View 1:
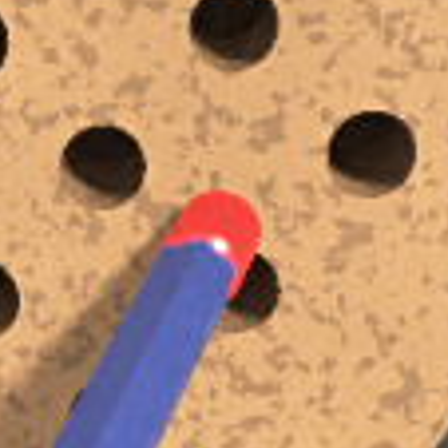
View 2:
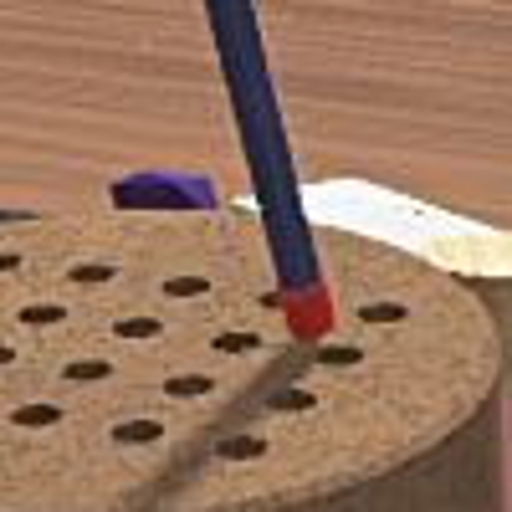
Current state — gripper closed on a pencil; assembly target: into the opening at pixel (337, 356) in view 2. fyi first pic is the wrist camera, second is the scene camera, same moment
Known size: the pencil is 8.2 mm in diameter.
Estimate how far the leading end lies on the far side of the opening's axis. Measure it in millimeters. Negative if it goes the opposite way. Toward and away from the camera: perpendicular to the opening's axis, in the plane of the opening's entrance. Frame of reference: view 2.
6.3
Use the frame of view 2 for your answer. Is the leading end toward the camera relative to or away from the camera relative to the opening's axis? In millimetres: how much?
6.3 mm away
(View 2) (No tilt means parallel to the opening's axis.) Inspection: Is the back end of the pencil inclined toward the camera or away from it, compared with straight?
The back end is inclined 18° toward the camera.
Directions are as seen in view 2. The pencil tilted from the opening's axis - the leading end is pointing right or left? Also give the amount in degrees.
9° right
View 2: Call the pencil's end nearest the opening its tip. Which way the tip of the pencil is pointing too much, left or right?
It points too much to the right.
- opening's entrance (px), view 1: (236, 290)
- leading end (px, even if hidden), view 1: (221, 224)
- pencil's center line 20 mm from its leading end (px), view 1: (173, 317)
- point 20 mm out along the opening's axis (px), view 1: (244, 339)
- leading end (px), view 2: (313, 327)
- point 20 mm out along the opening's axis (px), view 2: (332, 243)
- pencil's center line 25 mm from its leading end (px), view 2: (283, 214)
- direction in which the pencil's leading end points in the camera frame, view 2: [0.27, 0.71, 0.65]
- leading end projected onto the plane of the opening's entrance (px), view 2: (313, 341)
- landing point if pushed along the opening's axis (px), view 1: (221, 219)
